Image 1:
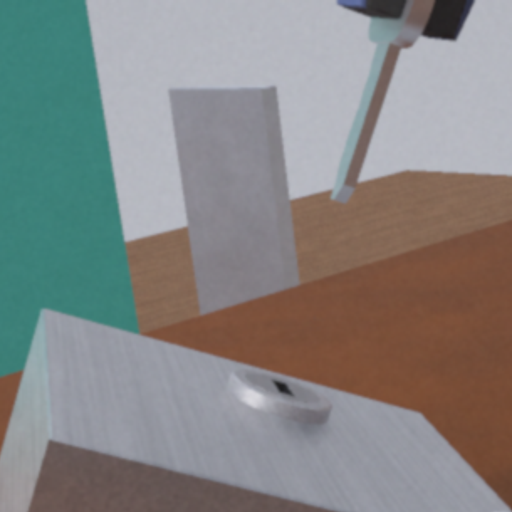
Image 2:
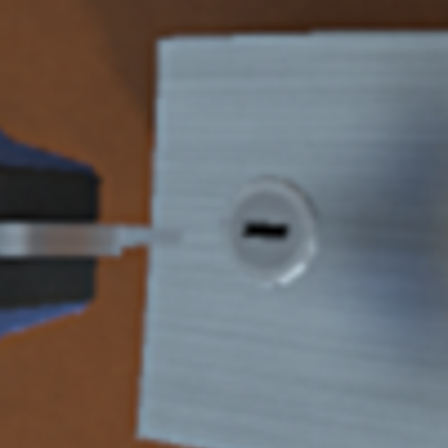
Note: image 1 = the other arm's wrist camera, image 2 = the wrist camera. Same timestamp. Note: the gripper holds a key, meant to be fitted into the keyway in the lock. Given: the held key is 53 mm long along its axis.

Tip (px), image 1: (338, 201)
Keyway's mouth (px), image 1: (282, 388)
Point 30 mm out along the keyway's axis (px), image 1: (336, 227)
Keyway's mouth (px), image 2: (265, 230)
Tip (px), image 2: (168, 235)
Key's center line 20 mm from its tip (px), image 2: (92, 234)
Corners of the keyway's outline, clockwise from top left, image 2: (243, 221), (288, 224), (287, 240), (242, 237)
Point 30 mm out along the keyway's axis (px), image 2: (188, 230)
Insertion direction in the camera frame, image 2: [0.64, 0.00, 0.77]
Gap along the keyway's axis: 34.3 mm
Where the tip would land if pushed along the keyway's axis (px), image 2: (259, 235)
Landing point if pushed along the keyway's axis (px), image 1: (277, 385)

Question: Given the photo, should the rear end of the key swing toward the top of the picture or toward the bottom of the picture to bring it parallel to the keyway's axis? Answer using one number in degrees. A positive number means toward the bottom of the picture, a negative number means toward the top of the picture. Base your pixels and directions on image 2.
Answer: 1

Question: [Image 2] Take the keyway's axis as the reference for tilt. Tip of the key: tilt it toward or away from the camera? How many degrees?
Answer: Away, 2°

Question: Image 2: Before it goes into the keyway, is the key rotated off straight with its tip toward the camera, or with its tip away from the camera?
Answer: It's rotated with its tip toward the camera.

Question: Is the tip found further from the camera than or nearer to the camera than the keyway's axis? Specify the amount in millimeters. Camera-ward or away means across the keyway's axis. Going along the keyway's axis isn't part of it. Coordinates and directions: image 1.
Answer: 0.8 mm further
